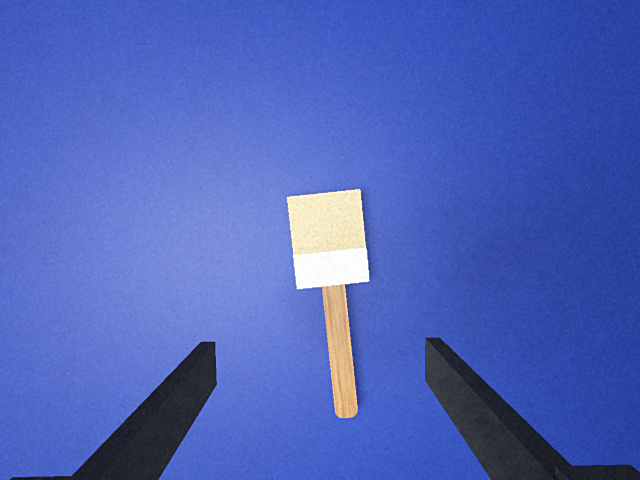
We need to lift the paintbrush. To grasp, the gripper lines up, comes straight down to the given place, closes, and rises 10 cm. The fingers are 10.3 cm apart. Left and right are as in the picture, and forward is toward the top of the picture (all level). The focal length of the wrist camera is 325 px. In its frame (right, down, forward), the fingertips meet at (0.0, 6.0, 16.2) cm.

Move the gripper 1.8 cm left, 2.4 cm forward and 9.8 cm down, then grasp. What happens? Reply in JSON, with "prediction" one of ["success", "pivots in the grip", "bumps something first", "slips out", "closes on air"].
{"prediction": "bumps something first"}

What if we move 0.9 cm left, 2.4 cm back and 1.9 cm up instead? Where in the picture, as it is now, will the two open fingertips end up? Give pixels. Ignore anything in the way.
(183, 434) and (416, 429)

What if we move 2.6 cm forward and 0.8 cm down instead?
(220, 305) and (420, 302)
